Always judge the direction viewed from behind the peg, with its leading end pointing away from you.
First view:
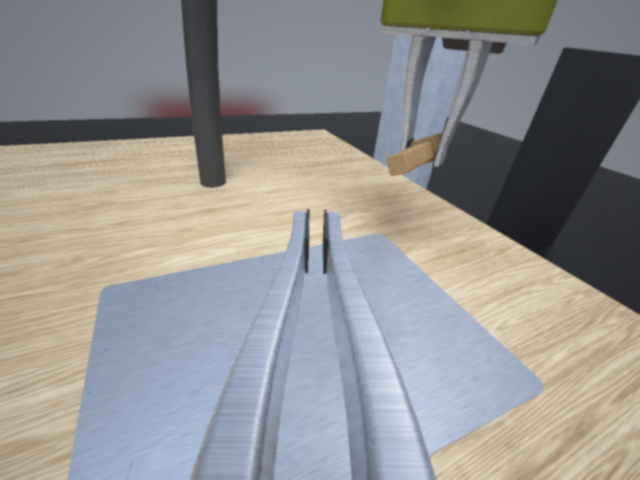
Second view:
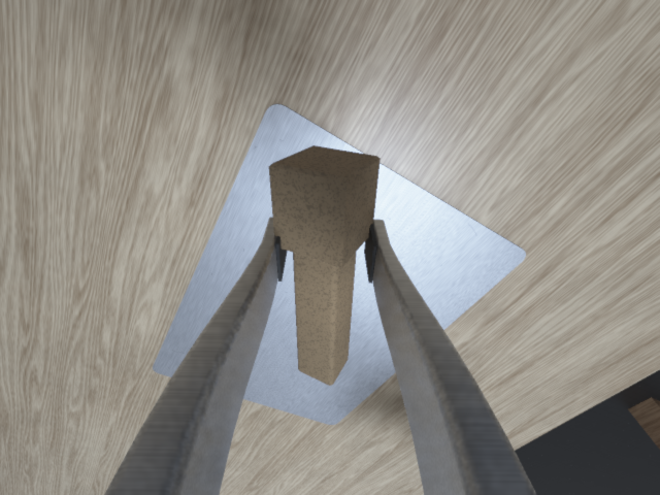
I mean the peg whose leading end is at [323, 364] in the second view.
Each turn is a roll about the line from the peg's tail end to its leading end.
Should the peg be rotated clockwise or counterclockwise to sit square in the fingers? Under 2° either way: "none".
Counterclockwise
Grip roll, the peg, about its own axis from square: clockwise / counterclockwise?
Clockwise
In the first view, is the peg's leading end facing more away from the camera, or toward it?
Toward
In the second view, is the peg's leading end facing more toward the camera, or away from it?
Away
